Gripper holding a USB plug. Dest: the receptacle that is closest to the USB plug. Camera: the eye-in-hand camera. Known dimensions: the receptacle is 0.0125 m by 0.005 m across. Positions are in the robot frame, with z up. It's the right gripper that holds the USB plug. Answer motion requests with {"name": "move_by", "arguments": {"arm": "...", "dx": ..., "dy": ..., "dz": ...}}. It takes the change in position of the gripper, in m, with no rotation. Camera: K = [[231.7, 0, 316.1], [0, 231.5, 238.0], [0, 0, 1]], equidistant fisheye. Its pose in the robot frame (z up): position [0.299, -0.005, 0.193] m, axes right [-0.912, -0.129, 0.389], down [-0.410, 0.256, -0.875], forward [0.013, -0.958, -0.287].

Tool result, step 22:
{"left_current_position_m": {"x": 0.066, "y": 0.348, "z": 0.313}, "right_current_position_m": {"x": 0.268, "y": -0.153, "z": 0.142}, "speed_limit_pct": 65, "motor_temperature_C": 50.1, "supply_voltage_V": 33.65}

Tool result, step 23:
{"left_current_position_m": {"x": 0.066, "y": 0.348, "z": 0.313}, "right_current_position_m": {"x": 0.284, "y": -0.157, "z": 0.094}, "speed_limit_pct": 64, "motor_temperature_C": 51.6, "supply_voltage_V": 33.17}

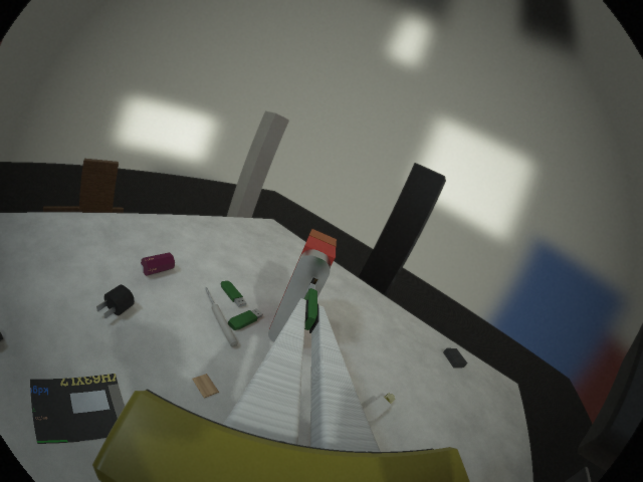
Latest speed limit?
64%
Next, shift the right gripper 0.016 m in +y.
{"name": "move_by", "arguments": {"arm": "right", "dx": 0.000, "dy": 0.016, "dz": 0.000}}
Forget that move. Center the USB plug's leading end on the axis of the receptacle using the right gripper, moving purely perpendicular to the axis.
{"name": "move_by", "arguments": {"arm": "right", "dx": -0.002, "dy": 0.000, "dz": -0.002}}
